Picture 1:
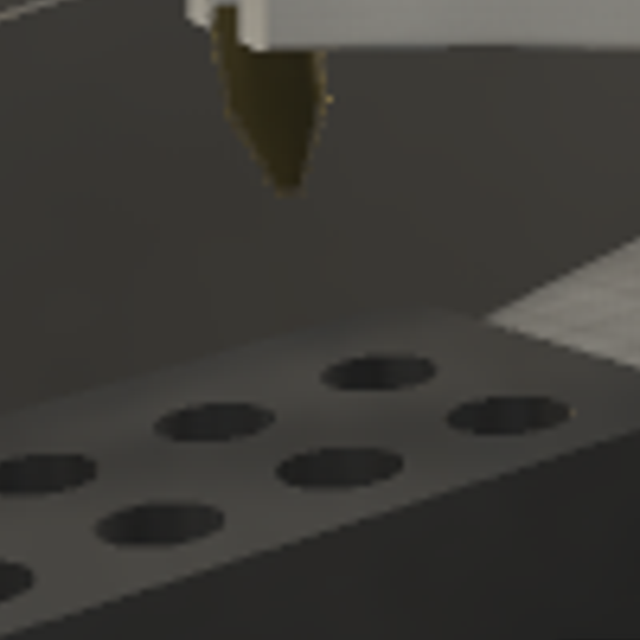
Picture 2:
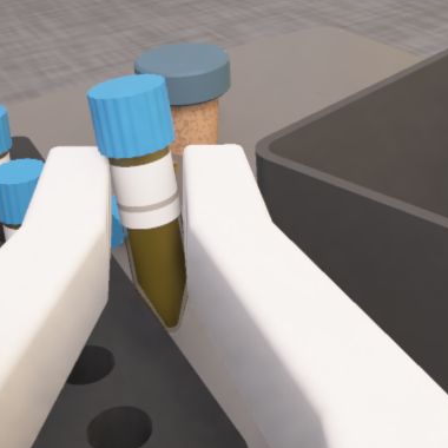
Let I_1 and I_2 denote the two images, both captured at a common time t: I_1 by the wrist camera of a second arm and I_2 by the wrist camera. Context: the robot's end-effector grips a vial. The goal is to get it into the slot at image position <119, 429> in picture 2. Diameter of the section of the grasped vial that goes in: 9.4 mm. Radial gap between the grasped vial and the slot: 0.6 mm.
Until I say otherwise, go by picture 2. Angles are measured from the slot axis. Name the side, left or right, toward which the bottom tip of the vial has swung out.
right

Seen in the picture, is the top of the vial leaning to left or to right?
left

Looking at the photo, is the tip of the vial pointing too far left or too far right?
It's pointing too far right.

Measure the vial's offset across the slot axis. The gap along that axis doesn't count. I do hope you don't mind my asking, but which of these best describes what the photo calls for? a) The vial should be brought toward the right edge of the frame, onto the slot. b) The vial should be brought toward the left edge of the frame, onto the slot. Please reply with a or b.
b

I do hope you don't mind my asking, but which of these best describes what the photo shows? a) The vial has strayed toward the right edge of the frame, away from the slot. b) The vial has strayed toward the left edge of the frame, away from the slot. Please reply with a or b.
a

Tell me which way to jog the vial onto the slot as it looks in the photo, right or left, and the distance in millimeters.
Left, 10.2 millimeters

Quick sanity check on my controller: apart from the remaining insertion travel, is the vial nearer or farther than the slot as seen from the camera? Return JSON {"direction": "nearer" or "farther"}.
{"direction": "farther"}

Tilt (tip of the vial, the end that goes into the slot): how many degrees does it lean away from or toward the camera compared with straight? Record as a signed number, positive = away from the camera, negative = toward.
-6°

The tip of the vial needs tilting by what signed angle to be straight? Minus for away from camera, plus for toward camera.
-6°

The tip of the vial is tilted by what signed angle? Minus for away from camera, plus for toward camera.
+6°
